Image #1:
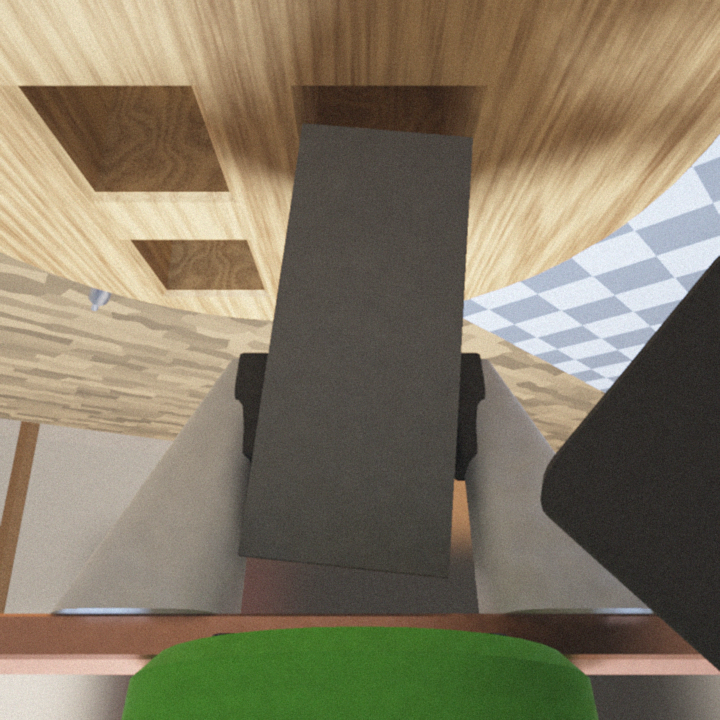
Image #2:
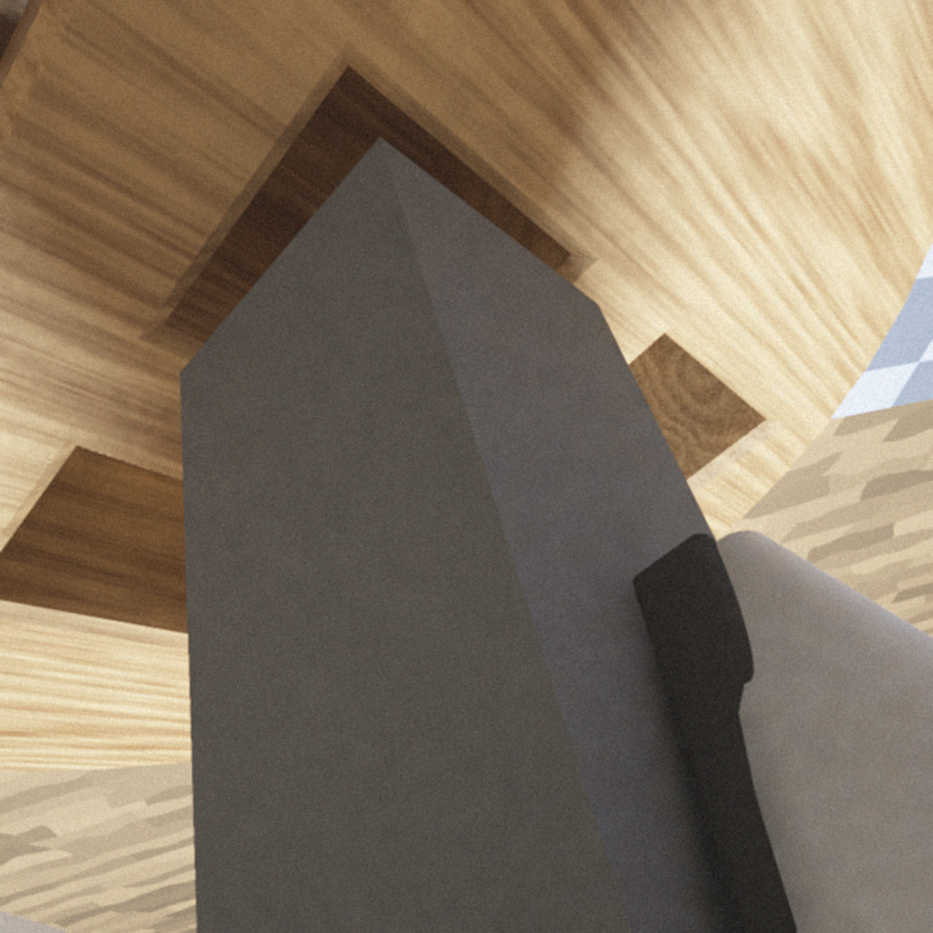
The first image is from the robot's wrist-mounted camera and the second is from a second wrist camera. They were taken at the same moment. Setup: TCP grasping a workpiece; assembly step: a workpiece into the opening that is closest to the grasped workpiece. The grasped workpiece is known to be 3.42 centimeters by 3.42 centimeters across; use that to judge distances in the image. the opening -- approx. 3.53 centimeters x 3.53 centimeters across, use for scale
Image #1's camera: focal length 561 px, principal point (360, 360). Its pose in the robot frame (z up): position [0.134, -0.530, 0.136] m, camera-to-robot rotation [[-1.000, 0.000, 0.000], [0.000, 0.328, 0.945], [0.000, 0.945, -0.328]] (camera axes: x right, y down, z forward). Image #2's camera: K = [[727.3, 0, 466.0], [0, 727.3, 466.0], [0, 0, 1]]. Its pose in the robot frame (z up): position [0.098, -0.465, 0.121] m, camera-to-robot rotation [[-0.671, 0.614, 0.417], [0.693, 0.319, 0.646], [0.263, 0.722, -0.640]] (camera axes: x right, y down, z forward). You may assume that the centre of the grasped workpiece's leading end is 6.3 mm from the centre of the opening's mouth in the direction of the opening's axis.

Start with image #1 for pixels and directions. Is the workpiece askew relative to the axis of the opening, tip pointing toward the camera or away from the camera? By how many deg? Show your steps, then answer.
If it were straight, the workpiece would be seen about 53° from end-on
It's seen about 57° from end-on
Its back end leans 57 - 53 = 4° away from the camera, so its tip points toward the camera
=> Toward, 4°
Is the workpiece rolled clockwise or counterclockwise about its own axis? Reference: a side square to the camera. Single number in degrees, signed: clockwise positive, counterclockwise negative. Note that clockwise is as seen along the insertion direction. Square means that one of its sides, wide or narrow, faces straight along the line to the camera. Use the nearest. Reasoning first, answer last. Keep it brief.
Across its tip, its midline runs from (310, 172) to (458, 184)
Square to the camera, that would run from (310, 171) to (458, 185)
So it's rolled about 1° counterclockwise
=> -1
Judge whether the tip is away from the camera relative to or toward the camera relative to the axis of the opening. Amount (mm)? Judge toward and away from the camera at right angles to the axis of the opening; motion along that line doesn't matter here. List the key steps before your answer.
Image #1: tip at (384, 178), opening at (385, 152)
Image #2: tip at (397, 334), opening at (379, 296)
Let g be the gap along the axis, d the offset away from image #1's camera, and s the offset to the right in image #1
s ≈ -0.3 mm
In image #1 it looks 5.6 mm out along the axis: 0.77 g + 0.63 d = 5.6
In image #2 it looks 0.5 mm across the axis (right is positive): 0.63 d + 0.78 s = 0.5
Solving: g = 6.3 mm, d = 1.2 mm
=> Away, 1.2 mm
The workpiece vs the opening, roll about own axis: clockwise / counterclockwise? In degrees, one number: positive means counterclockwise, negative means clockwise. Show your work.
Across its tip, its midline runs from (310, 172) to (458, 184)
Matched to the opening, that would run from (310, 172) to (458, 184)
So it's rolled about 0°
=> 0
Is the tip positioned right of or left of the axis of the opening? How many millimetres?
Left, 0.3 mm
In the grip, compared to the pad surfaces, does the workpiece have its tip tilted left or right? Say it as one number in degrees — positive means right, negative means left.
6
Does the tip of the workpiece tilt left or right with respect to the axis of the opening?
Right
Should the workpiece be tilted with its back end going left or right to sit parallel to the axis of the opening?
Right
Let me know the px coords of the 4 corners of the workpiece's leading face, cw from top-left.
(302, 122), (473, 136), (447, 222), (316, 210)
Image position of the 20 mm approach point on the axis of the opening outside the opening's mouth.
(386, 227)
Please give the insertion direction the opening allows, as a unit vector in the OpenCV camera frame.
[0.00, -0.94, 0.33]
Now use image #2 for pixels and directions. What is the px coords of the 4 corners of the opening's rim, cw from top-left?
(351, 72), (577, 262), (398, 440), (163, 334)
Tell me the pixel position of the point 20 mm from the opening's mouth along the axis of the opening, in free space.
(416, 410)
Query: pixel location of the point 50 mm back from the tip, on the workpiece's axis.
(519, 791)
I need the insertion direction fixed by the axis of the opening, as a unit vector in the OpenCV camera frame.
[-0.26, -0.72, 0.64]
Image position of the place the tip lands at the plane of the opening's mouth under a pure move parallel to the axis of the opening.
(386, 303)
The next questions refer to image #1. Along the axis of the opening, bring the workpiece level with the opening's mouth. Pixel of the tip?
(383, 155)
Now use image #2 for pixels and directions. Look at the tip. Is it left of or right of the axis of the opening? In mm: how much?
Right, 0.5 mm
